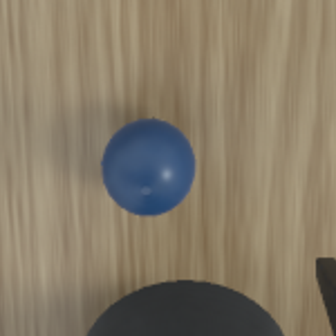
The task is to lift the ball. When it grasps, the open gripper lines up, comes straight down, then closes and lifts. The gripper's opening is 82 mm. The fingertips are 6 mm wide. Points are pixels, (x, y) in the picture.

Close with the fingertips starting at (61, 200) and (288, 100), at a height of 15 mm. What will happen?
It's held firmly, and lifts cleanly.
